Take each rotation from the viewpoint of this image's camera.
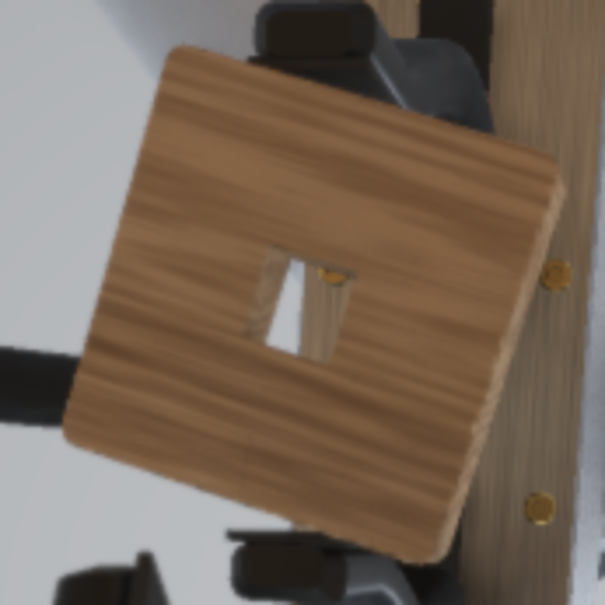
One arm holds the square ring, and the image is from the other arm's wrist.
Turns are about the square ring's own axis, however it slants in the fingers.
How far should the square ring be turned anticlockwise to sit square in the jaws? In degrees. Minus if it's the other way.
15
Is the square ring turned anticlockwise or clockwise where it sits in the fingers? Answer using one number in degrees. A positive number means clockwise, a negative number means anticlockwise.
15
